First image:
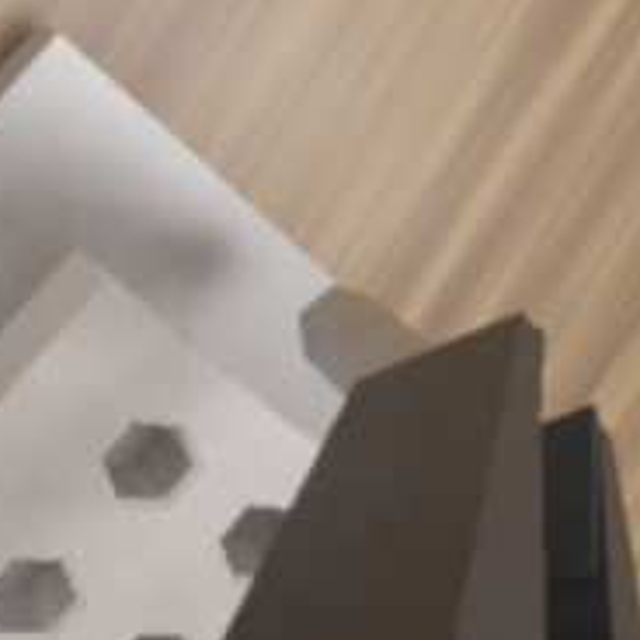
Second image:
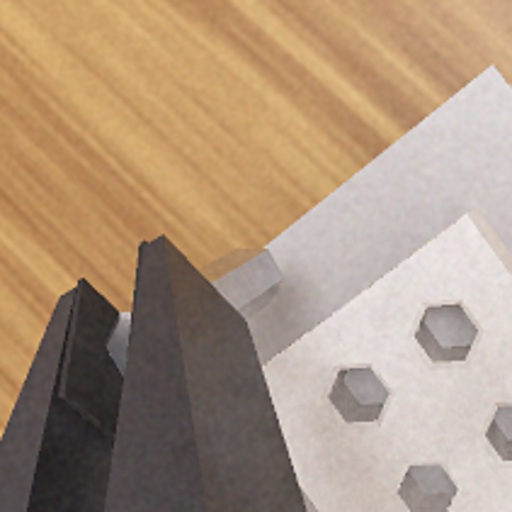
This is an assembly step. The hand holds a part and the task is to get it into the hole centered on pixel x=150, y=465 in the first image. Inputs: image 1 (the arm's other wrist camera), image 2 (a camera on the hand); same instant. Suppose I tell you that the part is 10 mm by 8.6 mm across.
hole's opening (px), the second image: [357, 396]
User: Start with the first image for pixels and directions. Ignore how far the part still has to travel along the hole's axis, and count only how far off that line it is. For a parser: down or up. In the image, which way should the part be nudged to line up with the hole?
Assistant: down
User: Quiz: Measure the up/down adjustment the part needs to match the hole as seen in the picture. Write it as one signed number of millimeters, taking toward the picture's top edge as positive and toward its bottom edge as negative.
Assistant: -16.2 mm
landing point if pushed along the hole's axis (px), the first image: [308, 302]
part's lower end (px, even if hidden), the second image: [254, 275]
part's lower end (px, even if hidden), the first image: [337, 325]
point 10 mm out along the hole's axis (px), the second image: [342, 414]
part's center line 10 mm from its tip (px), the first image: [367, 353]
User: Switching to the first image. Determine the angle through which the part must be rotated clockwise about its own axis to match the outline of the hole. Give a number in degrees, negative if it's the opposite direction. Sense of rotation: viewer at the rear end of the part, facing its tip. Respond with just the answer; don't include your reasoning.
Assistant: -8.7
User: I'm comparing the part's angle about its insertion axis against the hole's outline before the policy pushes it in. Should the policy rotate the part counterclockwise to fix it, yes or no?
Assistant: Yes.
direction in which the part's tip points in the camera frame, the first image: [-0.43, -0.33, 0.84]
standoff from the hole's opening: 8.9 mm
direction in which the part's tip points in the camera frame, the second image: [0.39, -0.23, 0.89]
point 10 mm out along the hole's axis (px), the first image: [175, 499]
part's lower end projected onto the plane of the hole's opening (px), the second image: [272, 266]
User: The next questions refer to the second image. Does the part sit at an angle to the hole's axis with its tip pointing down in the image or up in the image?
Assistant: up
